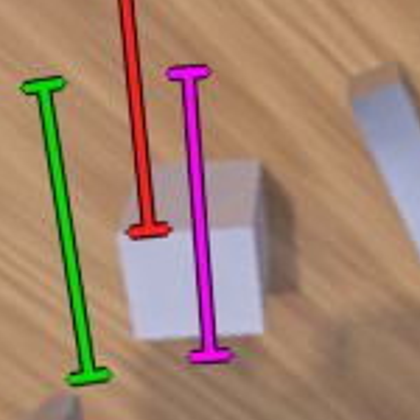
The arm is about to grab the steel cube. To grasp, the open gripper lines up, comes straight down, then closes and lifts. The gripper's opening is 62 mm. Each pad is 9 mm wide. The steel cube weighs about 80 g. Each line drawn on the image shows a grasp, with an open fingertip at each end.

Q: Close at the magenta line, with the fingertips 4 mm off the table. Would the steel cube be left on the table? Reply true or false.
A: false
